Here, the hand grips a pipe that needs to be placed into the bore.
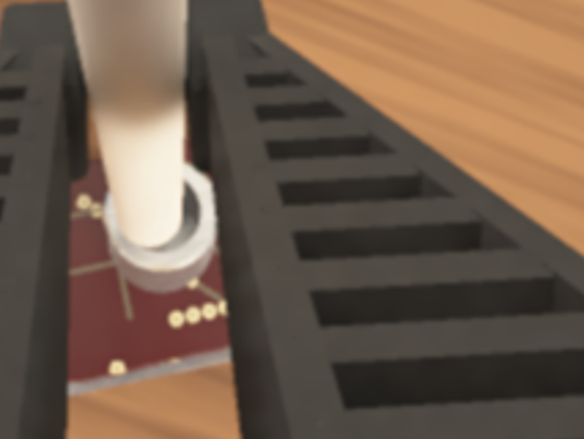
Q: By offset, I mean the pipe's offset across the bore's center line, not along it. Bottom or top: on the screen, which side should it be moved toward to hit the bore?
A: top
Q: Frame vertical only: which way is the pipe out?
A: Toward the bottom
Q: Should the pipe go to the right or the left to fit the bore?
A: It should go to the right.
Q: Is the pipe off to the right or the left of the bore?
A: It's off to the left.
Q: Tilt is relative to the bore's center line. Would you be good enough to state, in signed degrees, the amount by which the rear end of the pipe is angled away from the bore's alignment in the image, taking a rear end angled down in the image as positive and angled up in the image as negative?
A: +2°
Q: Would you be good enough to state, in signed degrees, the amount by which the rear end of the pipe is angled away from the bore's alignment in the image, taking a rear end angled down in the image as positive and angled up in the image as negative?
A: +2°
